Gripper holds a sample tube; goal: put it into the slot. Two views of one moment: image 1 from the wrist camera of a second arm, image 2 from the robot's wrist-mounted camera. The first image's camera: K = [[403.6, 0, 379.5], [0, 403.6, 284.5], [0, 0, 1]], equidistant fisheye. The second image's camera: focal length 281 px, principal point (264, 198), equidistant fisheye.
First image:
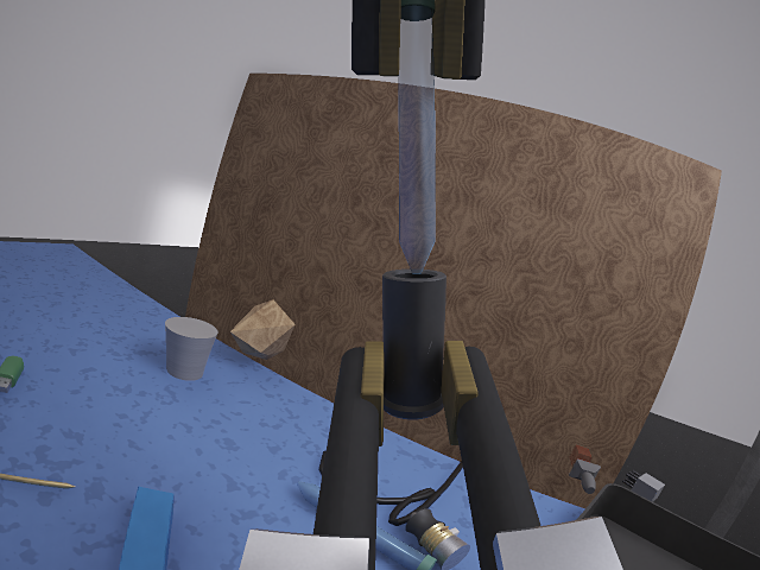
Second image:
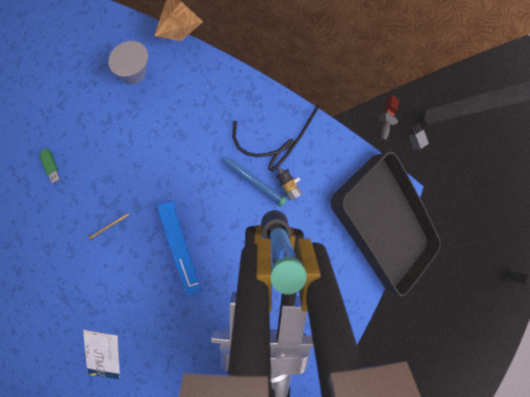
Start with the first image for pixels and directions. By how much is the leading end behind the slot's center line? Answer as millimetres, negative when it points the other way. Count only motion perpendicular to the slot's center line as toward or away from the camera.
0.1

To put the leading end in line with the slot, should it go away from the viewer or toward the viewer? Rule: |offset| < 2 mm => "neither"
neither

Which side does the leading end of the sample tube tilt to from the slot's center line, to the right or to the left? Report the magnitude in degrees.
0.0°

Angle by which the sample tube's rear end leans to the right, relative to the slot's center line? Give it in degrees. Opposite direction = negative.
0.0
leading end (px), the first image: (416, 273)
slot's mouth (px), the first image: (414, 274)
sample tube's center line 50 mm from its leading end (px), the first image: (416, 117)
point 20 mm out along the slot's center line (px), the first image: (415, 211)
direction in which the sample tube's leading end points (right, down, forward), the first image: [0.00, 0.98, 0.21]
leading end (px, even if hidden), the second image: (277, 233)
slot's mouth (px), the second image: (276, 233)
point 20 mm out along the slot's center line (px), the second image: (278, 239)
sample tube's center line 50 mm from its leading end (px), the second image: (282, 250)
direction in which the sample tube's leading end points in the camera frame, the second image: [0.00, -0.06, 1.00]
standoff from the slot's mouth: 0.2 mm
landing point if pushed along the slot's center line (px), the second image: (277, 233)
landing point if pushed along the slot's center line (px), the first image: (416, 274)
